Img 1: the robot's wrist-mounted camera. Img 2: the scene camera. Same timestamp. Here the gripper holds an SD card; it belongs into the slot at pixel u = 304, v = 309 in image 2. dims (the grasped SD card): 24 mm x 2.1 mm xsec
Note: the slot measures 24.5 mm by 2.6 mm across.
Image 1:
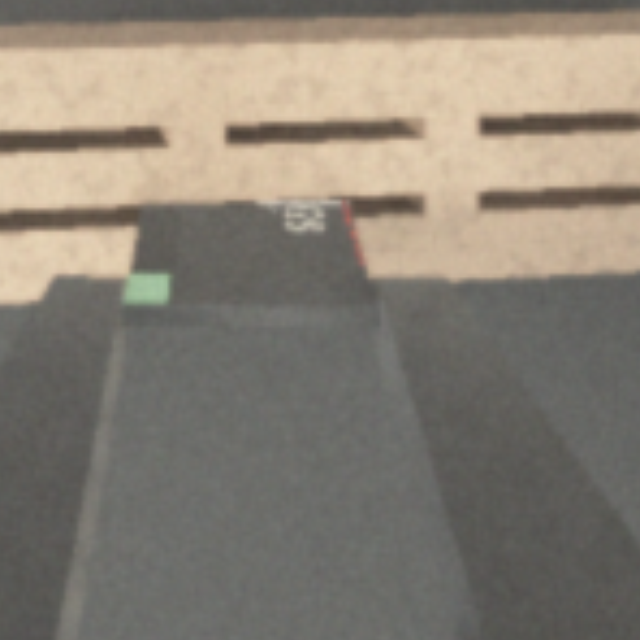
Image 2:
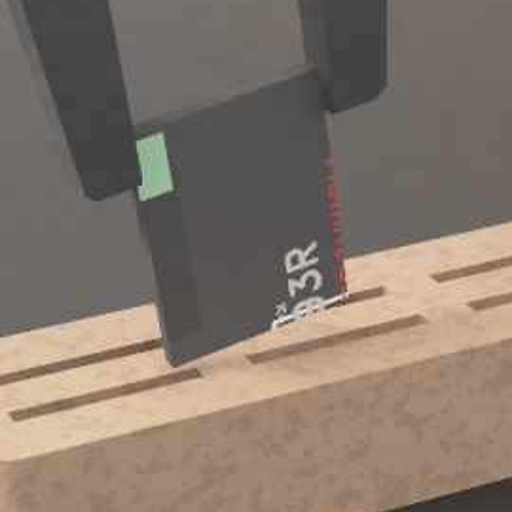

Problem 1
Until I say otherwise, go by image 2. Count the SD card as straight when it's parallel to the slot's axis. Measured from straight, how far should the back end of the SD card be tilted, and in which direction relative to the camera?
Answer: 6°, away from the camera
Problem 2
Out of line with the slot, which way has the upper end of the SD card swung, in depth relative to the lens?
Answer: Toward the lens
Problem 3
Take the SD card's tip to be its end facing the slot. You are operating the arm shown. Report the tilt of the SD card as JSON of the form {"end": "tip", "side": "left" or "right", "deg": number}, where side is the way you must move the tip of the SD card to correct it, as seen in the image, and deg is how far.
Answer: {"end": "tip", "side": "left", "deg": 7}
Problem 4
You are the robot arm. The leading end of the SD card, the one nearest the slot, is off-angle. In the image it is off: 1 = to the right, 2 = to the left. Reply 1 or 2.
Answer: 1
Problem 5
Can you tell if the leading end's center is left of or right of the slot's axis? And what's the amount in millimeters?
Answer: Left, 5.8 mm
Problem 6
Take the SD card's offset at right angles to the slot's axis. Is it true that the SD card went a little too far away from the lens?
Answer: No
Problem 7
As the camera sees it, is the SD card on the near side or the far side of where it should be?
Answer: the near side
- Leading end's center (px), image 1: (245, 210)
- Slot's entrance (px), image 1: (326, 131)
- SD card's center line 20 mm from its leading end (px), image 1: (248, 271)
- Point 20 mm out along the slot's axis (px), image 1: (370, 172)
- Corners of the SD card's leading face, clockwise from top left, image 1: (141, 200), (348, 201), (348, 219), (142, 218)
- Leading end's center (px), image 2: (258, 331)
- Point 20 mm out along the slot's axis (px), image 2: (305, 164)
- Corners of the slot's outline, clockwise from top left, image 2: (213, 325), (384, 285), (394, 293), (222, 333)
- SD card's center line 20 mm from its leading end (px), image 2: (235, 189)
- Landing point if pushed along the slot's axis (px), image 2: (258, 353)
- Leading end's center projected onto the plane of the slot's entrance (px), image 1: (240, 202)
